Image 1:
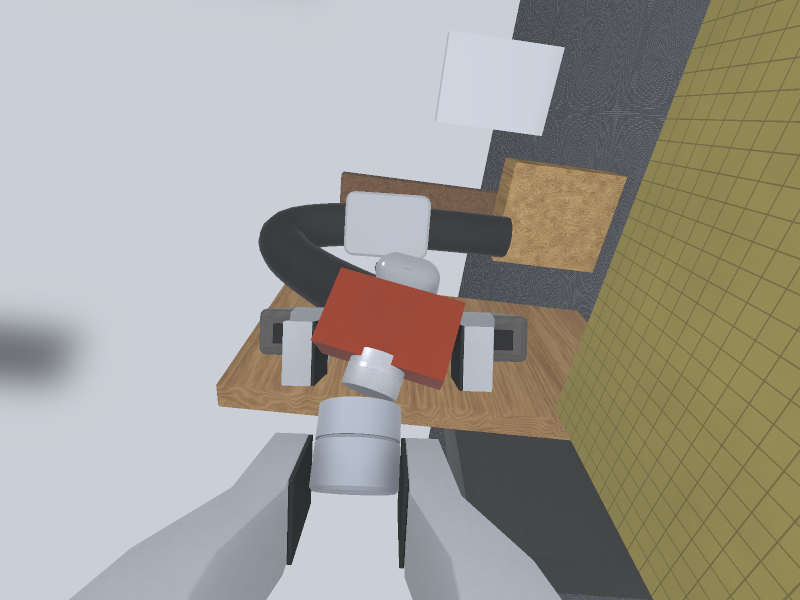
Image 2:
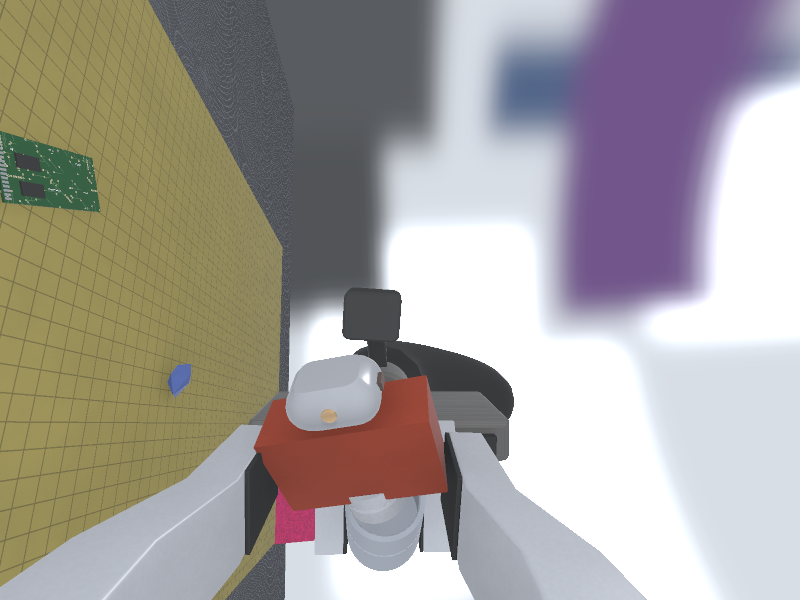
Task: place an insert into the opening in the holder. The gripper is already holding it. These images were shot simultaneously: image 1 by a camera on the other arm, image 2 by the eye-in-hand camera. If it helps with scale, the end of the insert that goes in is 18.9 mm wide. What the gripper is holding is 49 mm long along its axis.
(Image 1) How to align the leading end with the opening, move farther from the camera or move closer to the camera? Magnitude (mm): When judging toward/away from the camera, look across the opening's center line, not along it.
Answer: closer, 1.4 mm
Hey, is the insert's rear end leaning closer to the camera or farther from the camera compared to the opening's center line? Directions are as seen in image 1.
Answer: closer
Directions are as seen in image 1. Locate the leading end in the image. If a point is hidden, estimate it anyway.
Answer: [368, 392]
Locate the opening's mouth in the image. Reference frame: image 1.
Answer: [360, 407]
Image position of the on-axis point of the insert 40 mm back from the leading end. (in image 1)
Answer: [405, 285]
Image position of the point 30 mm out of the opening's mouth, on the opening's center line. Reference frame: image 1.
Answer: [367, 322]
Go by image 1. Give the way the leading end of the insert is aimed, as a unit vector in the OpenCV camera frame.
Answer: [-0.30, 0.88, -0.36]
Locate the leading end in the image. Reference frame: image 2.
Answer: [379, 494]
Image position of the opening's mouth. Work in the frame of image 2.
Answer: [385, 497]
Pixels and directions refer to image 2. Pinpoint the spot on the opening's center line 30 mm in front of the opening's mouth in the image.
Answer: [388, 444]
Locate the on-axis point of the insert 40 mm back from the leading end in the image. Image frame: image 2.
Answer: [339, 400]
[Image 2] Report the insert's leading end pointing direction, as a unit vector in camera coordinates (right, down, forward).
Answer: [0.23, 0.84, 0.49]
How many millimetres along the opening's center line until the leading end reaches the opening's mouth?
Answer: 5.4 mm
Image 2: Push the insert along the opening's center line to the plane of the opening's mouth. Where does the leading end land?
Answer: [378, 502]
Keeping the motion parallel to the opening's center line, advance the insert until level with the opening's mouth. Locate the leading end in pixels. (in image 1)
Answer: [367, 409]
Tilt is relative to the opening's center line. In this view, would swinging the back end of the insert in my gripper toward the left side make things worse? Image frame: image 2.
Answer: Yes
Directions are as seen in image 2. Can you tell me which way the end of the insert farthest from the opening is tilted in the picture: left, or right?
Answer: Left
